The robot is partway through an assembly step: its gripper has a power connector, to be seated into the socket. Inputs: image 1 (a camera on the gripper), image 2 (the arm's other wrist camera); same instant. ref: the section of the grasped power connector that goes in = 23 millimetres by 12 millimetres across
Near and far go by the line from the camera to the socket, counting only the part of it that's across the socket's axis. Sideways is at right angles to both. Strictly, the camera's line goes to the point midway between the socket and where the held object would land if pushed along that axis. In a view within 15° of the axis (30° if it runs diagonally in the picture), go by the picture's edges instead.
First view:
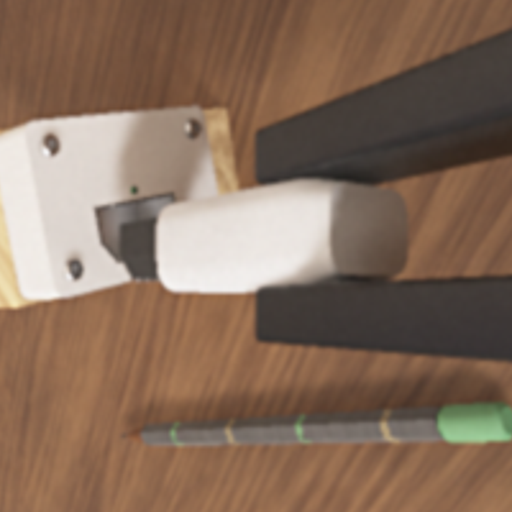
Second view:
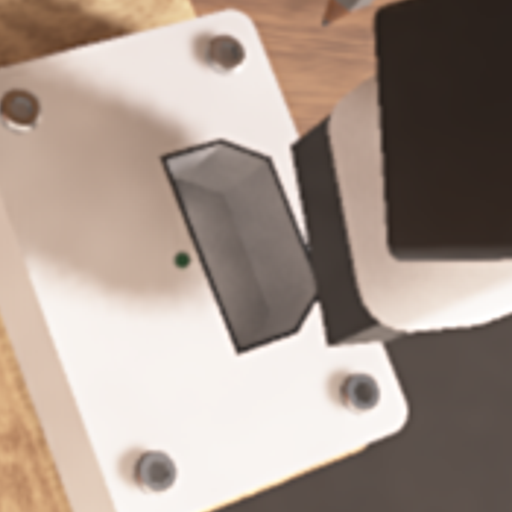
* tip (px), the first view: (159,254)
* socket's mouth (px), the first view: (140,228)
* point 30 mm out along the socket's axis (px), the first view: (234,214)
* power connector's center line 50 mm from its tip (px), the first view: (360,231)
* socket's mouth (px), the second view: (248,238)
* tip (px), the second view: (354,242)
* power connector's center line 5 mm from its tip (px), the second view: (376,229)
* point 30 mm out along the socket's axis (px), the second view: (370,158)
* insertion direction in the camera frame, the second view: [-0.31, 0.25, 0.92]
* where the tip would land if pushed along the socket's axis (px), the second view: (308,268)
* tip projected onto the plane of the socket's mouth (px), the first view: (126,257)
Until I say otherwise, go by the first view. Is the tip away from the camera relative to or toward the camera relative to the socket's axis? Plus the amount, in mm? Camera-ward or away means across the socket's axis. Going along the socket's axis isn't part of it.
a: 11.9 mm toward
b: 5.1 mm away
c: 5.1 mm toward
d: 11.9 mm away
c
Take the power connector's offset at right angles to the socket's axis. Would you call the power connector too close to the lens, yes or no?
Yes
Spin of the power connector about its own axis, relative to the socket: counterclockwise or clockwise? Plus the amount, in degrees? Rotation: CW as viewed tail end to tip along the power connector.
clockwise, 13°
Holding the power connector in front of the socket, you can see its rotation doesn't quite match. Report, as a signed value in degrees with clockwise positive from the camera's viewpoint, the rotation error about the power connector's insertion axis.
+13 degrees
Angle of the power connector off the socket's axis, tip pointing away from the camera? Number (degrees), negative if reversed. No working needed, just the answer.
0
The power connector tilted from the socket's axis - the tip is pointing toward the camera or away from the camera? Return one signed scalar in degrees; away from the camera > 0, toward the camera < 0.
0
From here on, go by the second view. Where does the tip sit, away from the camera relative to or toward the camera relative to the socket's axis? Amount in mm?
away, 4.9 mm
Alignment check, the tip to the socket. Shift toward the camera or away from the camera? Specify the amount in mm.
toward, 4.9 mm
